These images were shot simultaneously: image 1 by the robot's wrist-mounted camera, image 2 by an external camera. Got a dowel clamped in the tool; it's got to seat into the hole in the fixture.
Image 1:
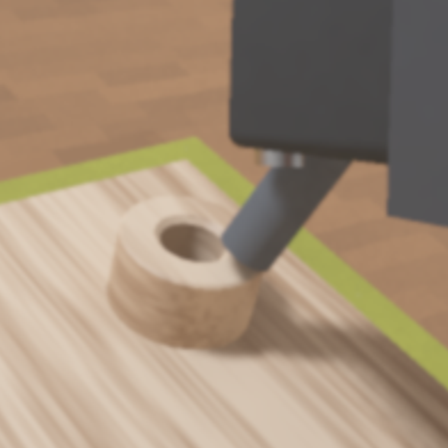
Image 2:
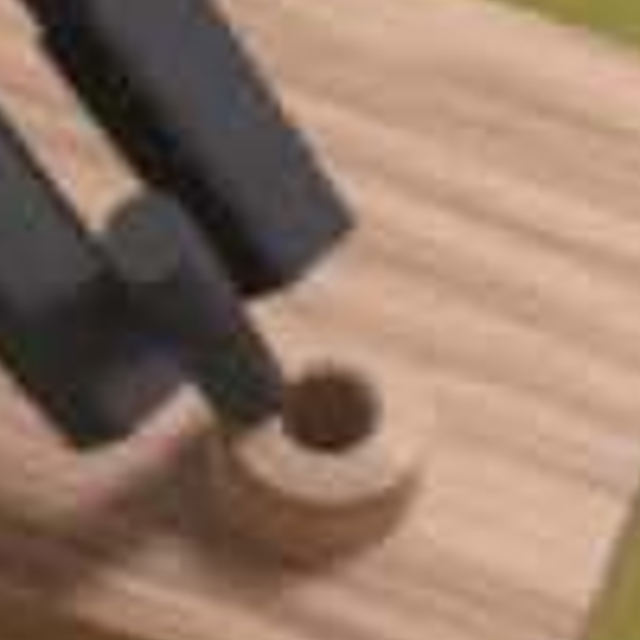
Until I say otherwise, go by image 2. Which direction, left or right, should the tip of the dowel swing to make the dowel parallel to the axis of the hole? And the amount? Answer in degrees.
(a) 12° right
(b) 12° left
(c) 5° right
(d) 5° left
b

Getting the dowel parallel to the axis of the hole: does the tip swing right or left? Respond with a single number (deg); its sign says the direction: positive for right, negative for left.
-12

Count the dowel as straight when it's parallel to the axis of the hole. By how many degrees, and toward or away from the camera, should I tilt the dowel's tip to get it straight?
18 degrees, toward the camera.

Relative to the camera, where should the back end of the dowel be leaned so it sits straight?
Away from the camera

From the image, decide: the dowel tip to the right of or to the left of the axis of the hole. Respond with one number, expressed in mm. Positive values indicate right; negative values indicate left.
-8.2

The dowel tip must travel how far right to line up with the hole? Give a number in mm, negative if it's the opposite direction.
8.2
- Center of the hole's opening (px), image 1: (193, 238)
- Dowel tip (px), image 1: (245, 251)
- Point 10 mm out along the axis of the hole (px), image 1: (208, 180)
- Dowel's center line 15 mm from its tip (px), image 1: (308, 168)
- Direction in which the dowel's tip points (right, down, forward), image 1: [-0.50, 0.77, 0.40]
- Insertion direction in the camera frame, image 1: [-0.15, 0.84, 0.52]
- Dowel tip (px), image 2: (246, 389)
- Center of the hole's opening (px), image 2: (326, 408)
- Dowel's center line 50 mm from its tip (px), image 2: (151, 242)
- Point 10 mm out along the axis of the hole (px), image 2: (337, 354)
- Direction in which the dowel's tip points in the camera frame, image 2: [0.24, 0.13, 0.96]
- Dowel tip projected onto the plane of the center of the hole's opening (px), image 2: (244, 402)
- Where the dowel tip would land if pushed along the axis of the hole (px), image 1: (241, 265)

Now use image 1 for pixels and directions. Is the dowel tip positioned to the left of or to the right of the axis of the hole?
Right

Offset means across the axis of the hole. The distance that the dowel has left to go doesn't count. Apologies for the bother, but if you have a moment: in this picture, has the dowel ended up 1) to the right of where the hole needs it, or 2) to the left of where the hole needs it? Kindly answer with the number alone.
1
